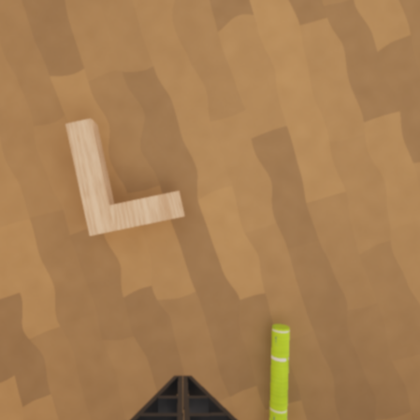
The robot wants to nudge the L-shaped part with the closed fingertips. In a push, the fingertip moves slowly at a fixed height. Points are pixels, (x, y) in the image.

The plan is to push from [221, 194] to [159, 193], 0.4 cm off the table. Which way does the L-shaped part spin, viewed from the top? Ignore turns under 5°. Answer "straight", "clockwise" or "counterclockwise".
straight
